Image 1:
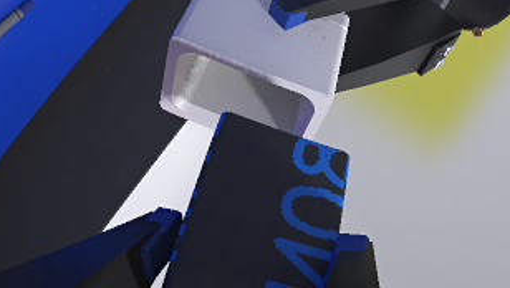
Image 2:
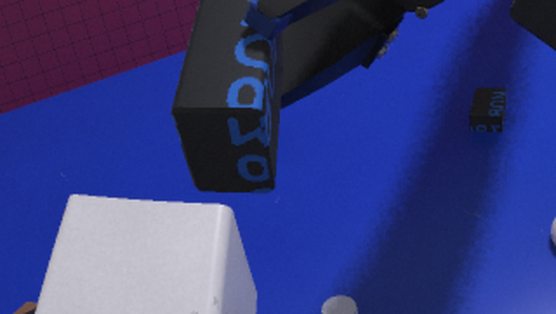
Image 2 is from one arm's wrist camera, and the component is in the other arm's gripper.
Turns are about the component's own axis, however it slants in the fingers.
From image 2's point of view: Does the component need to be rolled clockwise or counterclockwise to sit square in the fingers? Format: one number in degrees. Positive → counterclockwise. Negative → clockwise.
-24
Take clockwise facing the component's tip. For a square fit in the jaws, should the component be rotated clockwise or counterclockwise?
clockwise
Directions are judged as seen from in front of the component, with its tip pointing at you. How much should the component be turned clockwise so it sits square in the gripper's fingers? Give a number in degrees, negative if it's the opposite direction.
24
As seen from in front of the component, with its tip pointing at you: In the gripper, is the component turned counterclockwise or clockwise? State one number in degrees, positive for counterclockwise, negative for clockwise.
24
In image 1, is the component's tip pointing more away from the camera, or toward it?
away
